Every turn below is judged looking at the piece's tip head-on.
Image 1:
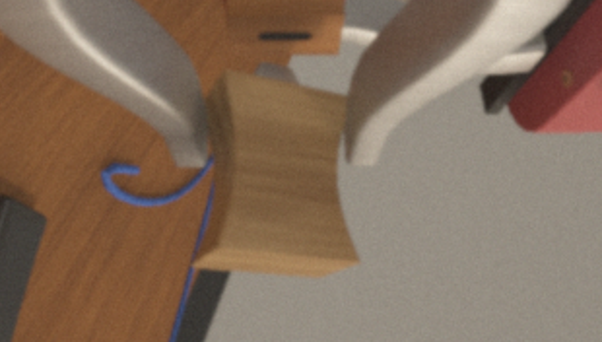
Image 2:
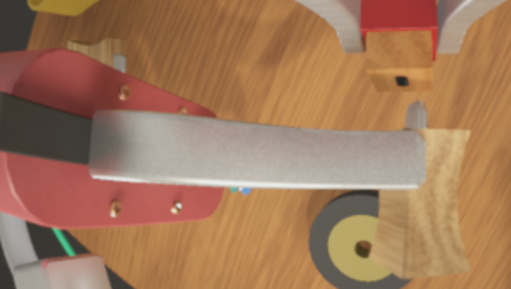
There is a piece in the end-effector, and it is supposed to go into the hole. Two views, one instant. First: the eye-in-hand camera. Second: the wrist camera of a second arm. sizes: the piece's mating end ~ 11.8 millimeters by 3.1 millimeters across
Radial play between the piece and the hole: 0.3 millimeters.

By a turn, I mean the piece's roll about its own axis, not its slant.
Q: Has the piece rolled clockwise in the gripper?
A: No

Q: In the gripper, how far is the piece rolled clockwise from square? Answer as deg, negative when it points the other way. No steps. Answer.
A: -23
